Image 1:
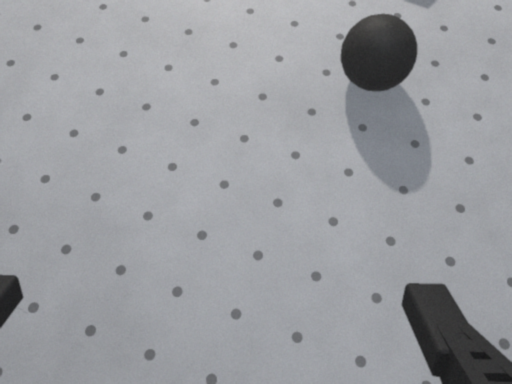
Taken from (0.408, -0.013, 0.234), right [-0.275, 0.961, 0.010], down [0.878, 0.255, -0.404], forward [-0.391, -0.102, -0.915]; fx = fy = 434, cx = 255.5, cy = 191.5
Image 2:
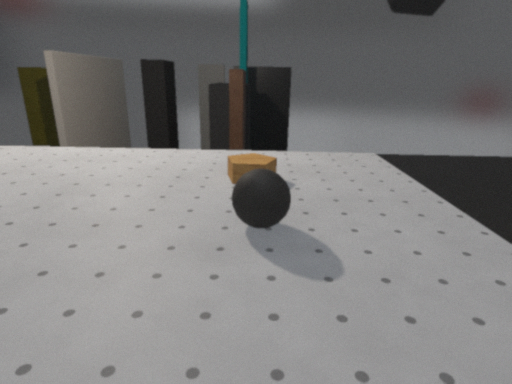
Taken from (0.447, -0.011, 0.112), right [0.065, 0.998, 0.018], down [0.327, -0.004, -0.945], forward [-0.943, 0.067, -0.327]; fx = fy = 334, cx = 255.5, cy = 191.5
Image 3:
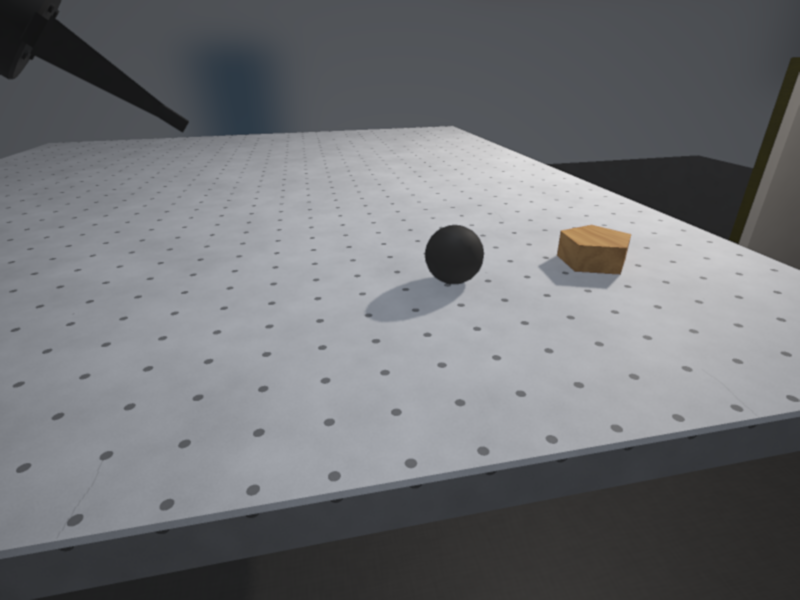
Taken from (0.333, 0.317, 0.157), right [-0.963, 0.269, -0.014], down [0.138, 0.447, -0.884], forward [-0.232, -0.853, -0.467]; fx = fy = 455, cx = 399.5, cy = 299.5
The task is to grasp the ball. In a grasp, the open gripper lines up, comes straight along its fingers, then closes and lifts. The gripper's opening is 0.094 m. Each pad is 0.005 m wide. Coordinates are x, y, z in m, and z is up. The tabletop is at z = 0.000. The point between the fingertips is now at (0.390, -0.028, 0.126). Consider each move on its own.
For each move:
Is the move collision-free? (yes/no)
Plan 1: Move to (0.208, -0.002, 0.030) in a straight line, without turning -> yes
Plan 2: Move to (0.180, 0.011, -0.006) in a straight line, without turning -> no
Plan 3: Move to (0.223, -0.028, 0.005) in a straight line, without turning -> no
